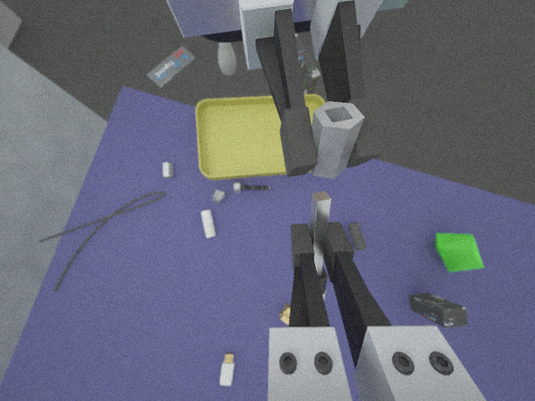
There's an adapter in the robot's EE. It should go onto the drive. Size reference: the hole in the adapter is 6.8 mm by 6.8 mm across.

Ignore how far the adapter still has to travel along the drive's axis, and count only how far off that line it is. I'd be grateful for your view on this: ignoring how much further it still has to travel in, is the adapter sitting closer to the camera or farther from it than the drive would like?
farther
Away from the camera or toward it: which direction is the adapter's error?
Away from the camera.
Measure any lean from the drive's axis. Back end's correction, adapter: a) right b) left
b
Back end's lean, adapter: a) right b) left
a
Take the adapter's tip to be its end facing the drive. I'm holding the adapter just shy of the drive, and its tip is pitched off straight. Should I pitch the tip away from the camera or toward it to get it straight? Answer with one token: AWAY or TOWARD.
TOWARD
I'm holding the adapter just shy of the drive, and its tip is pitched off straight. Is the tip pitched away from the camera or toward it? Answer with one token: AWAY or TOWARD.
AWAY
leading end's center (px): (325, 165)
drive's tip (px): (321, 196)
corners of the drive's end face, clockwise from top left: (311, 193), (325, 191), (331, 199), (316, 201)
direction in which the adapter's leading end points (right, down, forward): [0.07, 0.56, 0.83]
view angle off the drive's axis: 57.2°
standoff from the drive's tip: 12.1 mm
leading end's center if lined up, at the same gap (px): (323, 169)
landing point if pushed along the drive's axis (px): (323, 191)
